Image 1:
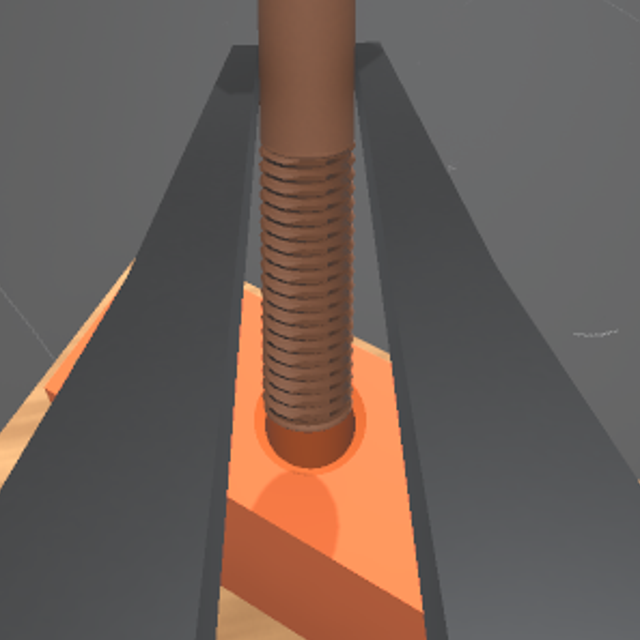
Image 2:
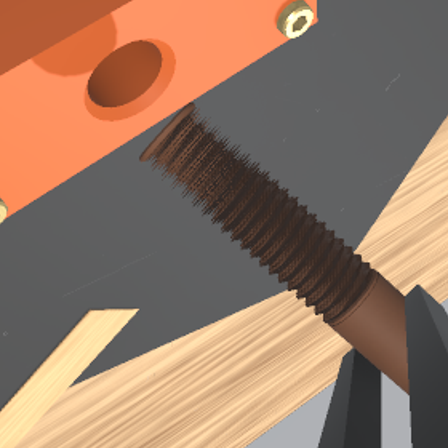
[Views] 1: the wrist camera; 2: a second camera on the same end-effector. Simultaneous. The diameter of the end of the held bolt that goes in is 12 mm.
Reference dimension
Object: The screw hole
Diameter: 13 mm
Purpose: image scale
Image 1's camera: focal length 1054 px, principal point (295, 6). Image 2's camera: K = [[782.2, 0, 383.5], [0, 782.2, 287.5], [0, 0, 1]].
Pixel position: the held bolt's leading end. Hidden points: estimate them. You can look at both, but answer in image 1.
(307, 405)
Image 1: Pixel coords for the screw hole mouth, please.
(310, 418)
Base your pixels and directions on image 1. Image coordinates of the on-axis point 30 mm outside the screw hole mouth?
(307, 312)
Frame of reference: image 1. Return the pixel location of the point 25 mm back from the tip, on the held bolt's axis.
(307, 233)
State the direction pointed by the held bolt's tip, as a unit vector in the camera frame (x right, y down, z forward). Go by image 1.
[0.00, 0.97, 0.25]
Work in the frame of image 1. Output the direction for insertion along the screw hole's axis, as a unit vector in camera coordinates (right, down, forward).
[0.02, 0.71, 0.70]
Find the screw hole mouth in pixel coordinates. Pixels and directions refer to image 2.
(131, 81)
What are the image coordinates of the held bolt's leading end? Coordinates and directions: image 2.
(164, 129)
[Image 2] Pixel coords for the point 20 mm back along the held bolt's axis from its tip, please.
(267, 222)
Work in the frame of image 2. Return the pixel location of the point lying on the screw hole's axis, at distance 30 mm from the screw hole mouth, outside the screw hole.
(250, 219)
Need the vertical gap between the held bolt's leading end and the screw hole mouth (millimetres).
12
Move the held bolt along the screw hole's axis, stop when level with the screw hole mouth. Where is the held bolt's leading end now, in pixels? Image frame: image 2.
(116, 73)
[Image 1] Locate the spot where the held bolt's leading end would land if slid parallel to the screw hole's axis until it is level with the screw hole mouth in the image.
(308, 444)
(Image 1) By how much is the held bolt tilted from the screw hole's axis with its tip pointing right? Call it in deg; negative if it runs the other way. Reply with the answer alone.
-1
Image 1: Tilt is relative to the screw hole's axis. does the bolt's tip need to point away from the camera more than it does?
yes
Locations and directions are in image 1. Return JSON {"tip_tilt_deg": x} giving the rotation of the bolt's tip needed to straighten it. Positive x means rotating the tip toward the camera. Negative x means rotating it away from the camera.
{"tip_tilt_deg": -30}
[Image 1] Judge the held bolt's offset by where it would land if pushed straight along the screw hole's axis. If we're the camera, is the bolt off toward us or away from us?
toward us
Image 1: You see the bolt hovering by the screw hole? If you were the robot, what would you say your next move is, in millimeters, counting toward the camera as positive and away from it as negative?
-4 mm
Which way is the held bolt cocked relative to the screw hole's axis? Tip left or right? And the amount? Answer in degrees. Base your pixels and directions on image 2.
8° left
